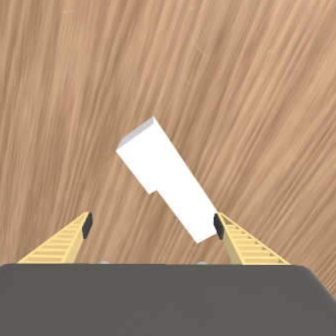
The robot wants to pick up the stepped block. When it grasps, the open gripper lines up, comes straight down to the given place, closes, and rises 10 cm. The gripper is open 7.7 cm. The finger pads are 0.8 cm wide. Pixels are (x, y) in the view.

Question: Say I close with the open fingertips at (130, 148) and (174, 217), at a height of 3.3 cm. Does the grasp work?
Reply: No
